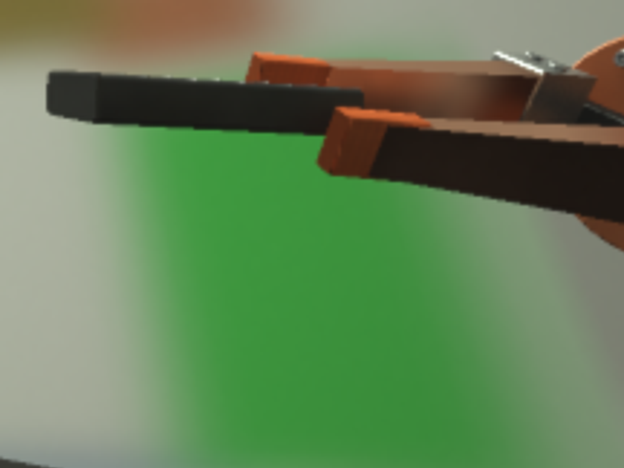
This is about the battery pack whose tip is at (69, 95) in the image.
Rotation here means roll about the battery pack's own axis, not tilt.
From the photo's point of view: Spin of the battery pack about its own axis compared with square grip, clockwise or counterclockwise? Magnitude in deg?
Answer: counterclockwise, 22°

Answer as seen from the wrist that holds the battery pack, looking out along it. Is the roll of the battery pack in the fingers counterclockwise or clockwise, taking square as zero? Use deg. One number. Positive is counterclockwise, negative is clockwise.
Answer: -22
